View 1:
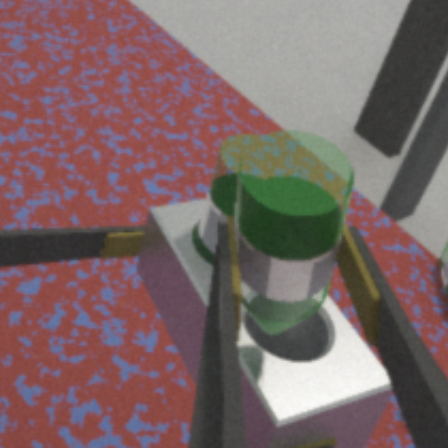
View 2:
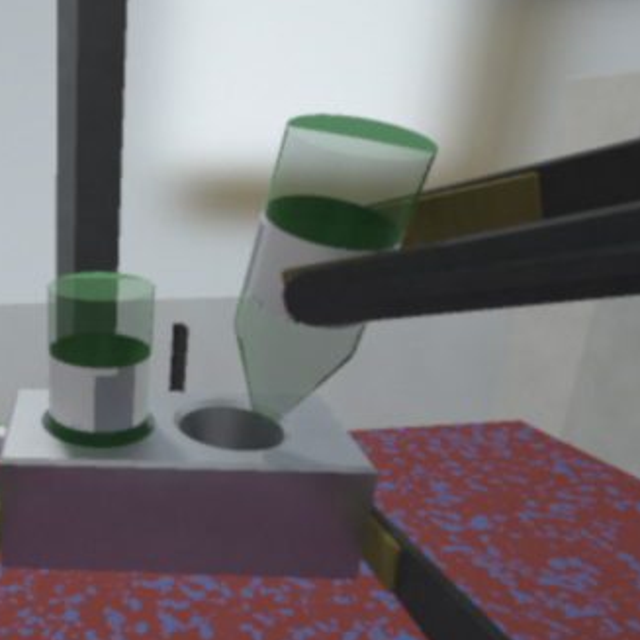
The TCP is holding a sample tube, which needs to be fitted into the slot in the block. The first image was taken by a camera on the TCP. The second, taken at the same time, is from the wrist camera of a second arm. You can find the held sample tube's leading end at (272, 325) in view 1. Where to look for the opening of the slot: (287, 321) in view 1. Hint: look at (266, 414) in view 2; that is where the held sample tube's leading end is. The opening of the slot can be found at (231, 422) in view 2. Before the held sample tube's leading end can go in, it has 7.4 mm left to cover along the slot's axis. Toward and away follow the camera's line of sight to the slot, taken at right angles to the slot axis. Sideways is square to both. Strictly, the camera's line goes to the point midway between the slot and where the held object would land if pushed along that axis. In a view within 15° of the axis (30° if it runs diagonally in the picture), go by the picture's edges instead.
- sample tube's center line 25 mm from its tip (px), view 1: (281, 269)
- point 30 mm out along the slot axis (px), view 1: (318, 242)
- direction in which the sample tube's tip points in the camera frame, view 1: [0.01, 0.75, 0.66]
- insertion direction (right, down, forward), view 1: [-0.18, 0.84, 0.51]
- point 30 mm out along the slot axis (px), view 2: (244, 300)
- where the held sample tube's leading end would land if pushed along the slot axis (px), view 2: (262, 444)
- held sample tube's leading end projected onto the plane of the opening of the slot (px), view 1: (265, 343)
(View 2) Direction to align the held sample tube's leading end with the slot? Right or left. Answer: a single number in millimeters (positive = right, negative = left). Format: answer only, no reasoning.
-7.2
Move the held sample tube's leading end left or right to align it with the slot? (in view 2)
left
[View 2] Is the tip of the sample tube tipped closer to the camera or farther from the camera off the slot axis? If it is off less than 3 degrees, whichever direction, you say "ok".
farther
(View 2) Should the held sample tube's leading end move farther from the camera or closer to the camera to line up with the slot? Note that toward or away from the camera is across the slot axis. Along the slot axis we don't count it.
farther
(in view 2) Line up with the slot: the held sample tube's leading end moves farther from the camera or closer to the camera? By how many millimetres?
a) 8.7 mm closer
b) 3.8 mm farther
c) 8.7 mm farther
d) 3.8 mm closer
c
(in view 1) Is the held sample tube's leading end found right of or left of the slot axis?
left
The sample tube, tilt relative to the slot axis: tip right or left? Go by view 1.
right
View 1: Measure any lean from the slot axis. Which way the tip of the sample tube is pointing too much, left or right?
It points too much to the right.
